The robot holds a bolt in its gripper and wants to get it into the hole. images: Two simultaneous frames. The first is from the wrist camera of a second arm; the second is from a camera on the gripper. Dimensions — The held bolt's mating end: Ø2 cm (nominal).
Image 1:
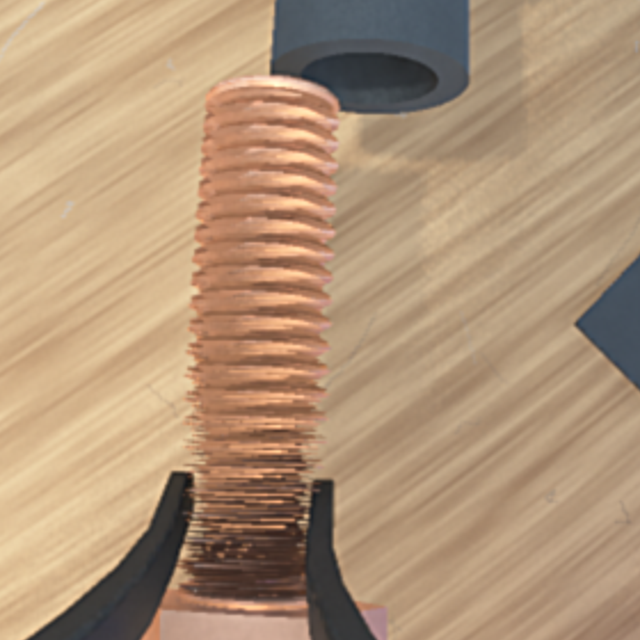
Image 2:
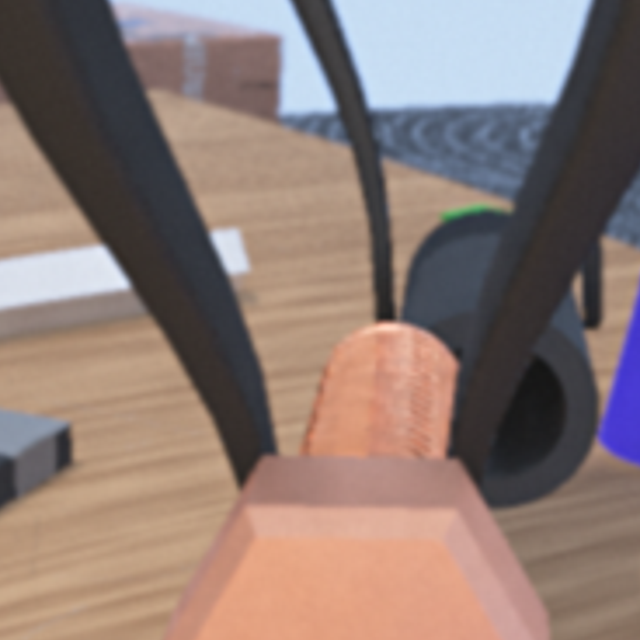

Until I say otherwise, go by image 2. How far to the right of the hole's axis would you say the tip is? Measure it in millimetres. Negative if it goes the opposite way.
-13.9
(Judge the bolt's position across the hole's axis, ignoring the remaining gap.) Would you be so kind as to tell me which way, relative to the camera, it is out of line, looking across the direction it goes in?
Toward the camera
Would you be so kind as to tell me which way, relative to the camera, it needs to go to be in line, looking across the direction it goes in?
Away from the camera
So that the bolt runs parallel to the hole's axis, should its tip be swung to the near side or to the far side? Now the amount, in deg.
0°
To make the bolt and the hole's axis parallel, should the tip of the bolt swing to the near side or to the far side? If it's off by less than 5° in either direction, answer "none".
none
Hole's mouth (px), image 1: [369, 79]
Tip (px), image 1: [273, 98]
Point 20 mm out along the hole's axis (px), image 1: [364, 209]
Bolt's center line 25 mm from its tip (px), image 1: [262, 269]
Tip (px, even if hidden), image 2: [392, 390]
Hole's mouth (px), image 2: [493, 411]
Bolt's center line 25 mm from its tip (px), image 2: [383, 451]
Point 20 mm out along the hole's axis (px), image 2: [494, 459]
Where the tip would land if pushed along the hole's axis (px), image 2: [394, 379]
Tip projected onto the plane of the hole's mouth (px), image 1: [275, 65]
